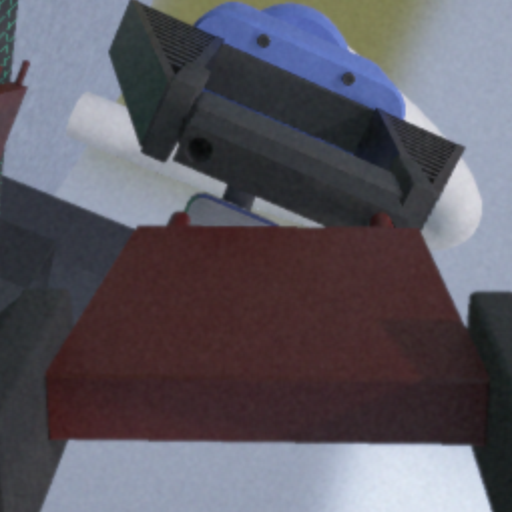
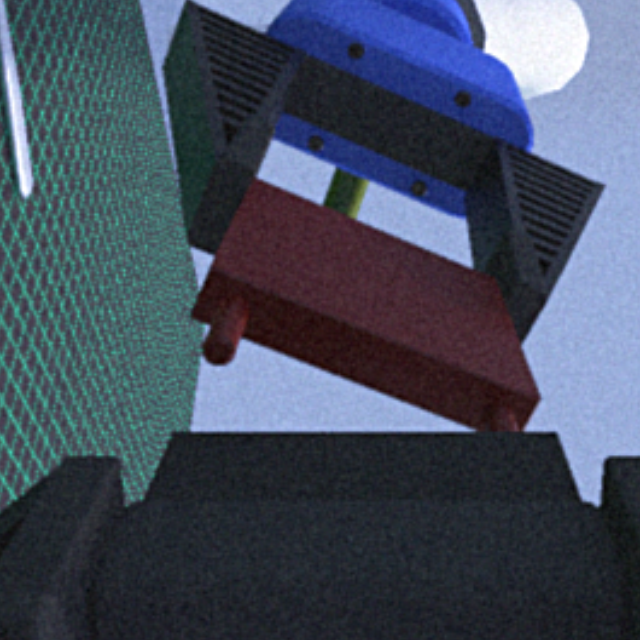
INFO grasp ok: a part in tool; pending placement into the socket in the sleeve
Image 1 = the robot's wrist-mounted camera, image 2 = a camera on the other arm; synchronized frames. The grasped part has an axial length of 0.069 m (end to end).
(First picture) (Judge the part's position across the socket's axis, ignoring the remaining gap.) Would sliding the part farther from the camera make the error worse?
Yes
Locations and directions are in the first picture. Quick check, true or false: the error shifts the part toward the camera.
False
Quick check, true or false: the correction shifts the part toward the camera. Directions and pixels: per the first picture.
True
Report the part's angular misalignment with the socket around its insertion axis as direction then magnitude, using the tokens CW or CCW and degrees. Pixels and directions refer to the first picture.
CCW 24
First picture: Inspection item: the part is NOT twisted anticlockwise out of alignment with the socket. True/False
False
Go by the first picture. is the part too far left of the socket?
yes
